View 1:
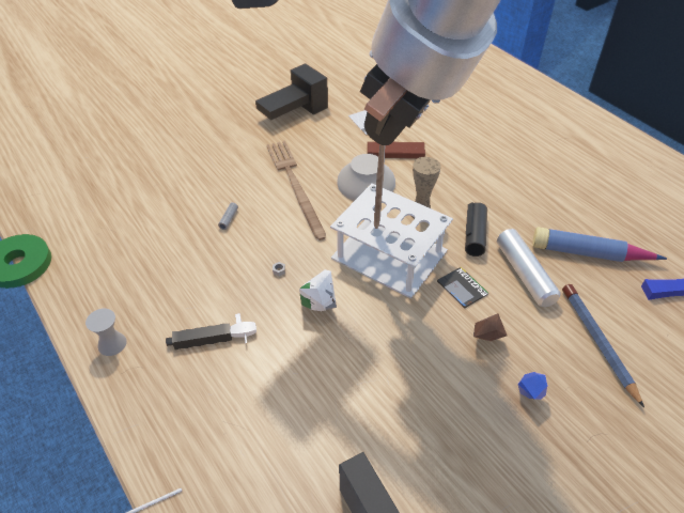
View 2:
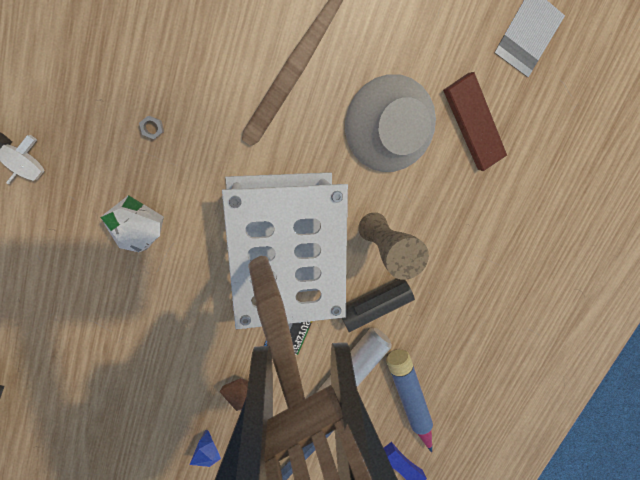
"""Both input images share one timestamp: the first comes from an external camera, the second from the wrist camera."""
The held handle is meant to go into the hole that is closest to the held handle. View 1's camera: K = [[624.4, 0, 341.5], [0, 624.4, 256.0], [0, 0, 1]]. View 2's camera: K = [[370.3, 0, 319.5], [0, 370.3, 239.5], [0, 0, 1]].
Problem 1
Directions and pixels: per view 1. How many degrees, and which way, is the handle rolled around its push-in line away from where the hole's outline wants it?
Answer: 23° counterclockwise.
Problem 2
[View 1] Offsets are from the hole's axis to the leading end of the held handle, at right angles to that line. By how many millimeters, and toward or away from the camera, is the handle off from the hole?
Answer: 1.8 mm toward the camera.
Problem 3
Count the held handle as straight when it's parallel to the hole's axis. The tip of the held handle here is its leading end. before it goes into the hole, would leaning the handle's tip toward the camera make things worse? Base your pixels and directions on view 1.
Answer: yes
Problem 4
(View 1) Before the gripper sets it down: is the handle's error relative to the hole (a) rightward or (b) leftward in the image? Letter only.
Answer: b
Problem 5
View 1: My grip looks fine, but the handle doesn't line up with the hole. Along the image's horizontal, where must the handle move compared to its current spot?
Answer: To the right of it.
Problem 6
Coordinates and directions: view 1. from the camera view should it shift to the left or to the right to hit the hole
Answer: to the right
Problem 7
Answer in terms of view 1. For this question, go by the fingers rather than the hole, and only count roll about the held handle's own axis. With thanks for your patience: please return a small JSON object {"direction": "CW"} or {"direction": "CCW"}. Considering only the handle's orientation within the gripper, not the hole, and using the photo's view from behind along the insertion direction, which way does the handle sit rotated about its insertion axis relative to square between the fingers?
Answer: {"direction": "CCW"}
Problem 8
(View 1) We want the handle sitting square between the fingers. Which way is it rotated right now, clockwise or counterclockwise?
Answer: Right now it's rotated counterclockwise, by 23°.
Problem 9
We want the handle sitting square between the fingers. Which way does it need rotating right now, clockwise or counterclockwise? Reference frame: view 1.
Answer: It needs rotating clockwise, by 23°.
